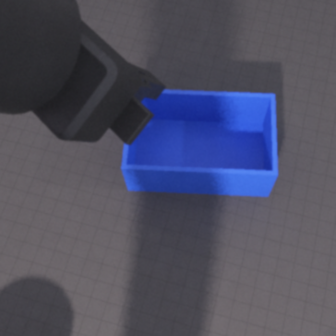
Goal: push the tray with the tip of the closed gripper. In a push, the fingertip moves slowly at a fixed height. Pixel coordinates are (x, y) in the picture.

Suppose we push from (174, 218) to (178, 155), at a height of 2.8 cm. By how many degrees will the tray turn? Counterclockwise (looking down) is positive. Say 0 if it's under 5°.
-20
